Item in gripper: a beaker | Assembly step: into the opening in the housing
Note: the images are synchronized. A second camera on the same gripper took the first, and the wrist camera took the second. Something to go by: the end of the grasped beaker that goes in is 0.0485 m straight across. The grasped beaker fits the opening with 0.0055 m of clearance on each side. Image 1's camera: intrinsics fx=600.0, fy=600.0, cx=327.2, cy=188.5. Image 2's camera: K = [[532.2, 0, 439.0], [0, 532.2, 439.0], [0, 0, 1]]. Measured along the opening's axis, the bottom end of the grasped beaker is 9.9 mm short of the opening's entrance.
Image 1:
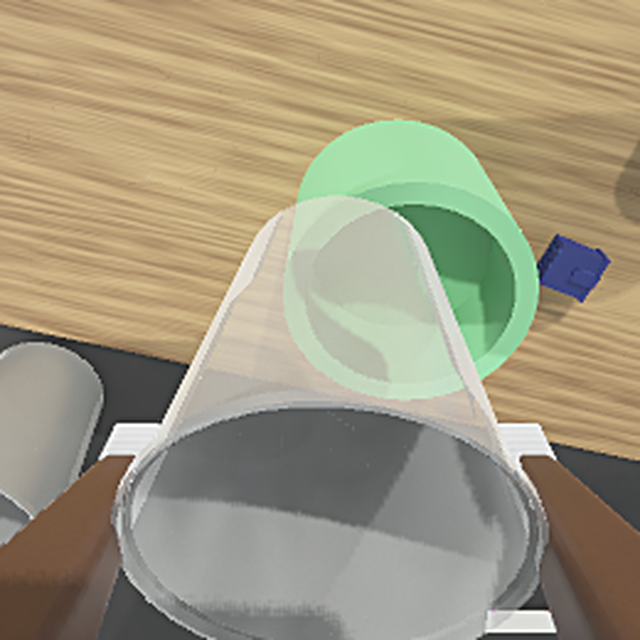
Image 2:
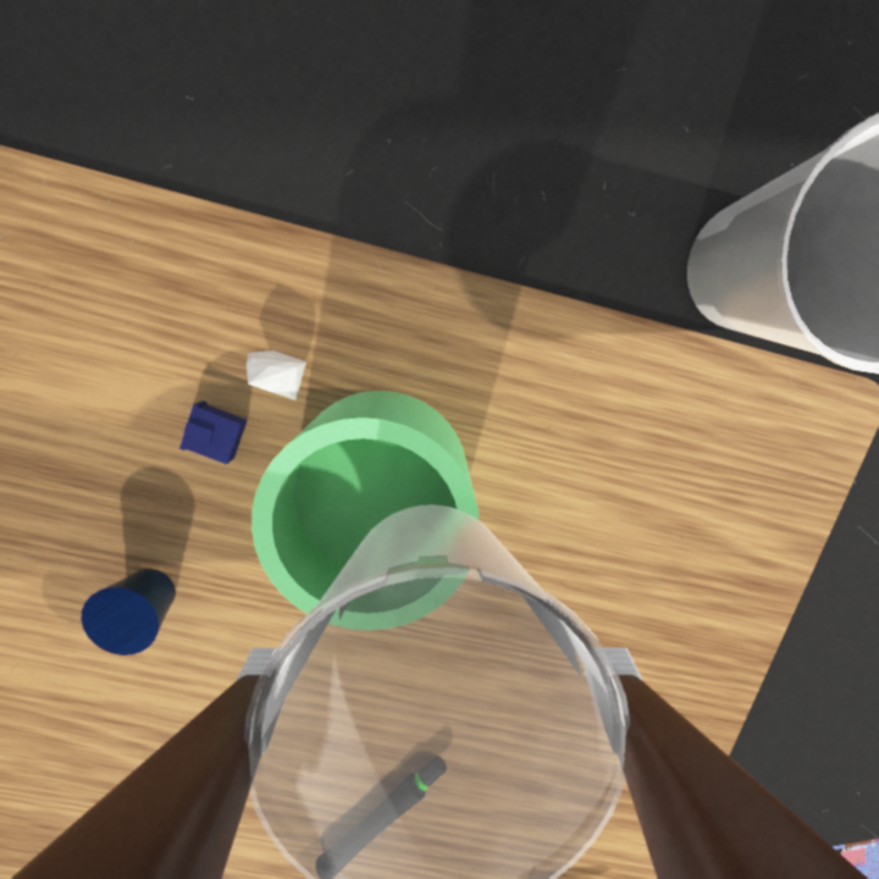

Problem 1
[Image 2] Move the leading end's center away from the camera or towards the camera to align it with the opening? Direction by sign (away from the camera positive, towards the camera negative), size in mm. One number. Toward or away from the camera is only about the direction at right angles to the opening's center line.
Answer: -10.2

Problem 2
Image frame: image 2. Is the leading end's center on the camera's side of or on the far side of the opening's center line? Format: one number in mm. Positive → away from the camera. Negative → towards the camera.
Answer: 10.2

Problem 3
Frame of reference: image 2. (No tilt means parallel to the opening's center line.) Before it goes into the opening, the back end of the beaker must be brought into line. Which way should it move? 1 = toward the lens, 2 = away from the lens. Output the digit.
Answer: 2

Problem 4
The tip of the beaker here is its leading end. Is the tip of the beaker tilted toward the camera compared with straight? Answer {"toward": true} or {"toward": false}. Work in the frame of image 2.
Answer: {"toward": false}

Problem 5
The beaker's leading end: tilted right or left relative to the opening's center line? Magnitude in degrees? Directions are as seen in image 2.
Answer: 1° left
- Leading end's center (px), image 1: (338, 277)
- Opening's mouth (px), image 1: (409, 299)
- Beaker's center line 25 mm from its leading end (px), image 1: (335, 344)
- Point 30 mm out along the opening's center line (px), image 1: (423, 370)
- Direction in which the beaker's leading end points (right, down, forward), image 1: [0.04, -0.47, 0.88]
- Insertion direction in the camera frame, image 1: [0.02, -0.39, 0.92]
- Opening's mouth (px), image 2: (366, 529)
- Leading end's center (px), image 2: (430, 581)
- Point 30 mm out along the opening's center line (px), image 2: (353, 574)
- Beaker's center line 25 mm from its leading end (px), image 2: (432, 621)
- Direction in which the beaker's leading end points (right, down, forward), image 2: [-0.04, -0.15, 0.99]
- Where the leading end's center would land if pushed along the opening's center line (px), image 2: (430, 566)
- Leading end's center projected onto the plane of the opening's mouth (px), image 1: (338, 258)
